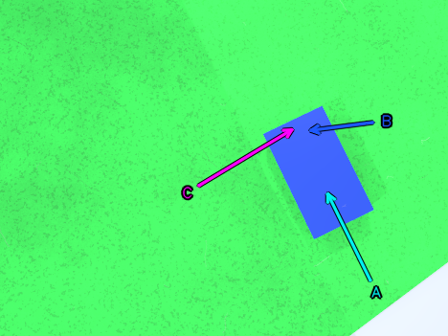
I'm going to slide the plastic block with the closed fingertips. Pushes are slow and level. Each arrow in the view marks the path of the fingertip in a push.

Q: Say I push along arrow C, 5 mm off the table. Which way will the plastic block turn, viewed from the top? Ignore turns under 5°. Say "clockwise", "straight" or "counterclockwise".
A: clockwise
